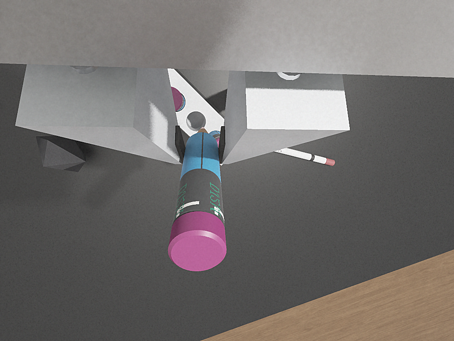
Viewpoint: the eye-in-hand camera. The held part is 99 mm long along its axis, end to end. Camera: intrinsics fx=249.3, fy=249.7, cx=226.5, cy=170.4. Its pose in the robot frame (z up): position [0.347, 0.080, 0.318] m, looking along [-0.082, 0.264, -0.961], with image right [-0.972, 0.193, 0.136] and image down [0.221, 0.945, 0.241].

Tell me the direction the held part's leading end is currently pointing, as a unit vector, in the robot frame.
[-0.12, -0.27, -0.95]

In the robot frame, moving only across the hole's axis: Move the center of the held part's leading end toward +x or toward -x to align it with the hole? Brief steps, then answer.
Move to the right ≈ -2.9 mm, along [-0.98, 0.19, 0.00]
Move toward the bottom of the picture ≈ -0.2 mm, along [0.19, 0.98, 0.00]
x: -2.9 × -0.98 + -0.2 × 0.19 = 2.8 mm
Answer: +x

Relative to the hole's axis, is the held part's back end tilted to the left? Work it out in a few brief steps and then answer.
Leading end at (202, 128)
50 mm back along its center line: (201, 168)
If it were straight, that would be at (207, 137)
The difference has a component of 7.2 px to the left
At about 2.26 px/mm, that's 7.2 / 2.26 = 3.2 mm
Its back end leans asin(3.2 / 50) = 4° that way, so its leading end points to the right
Answer: Yes

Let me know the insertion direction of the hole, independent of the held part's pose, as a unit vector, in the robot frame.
[0.00, 0.00, -1.00]

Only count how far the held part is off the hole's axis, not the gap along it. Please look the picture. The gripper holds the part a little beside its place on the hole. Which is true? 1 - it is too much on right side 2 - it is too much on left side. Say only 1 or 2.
1

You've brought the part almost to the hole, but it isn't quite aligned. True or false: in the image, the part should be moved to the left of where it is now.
True

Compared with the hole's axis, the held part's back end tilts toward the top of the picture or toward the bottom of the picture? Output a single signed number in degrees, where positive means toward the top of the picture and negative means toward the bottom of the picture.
-17

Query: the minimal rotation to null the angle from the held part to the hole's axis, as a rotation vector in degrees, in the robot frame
[16, -7, 0]

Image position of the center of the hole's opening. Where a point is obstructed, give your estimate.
(196, 121)

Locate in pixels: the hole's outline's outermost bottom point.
(196, 131)

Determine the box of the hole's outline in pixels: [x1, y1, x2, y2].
[186, 111, 205, 131]

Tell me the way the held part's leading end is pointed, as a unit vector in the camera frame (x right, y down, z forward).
[-0.07, -0.51, 0.86]

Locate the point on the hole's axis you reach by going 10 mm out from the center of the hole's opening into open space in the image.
(196, 121)

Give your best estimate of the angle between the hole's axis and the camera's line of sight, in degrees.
3°

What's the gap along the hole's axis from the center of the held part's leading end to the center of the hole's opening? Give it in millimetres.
Can't tell exactly from nearly end-on: about 66 to 91 mm. A side view would help.

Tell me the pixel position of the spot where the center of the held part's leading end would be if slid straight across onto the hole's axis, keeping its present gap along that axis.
(198, 127)
